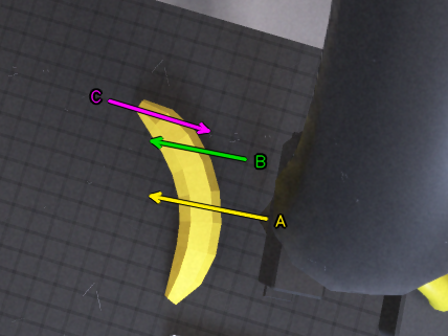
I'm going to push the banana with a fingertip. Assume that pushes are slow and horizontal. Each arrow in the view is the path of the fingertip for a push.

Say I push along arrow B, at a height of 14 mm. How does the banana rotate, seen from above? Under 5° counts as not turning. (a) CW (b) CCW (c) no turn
b
